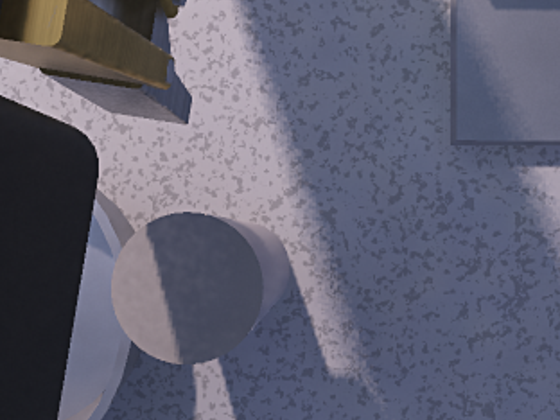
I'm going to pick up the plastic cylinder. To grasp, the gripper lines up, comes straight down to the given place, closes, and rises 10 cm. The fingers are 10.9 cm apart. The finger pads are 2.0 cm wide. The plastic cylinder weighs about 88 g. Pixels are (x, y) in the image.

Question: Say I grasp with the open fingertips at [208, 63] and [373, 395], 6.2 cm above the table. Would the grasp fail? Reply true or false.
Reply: true
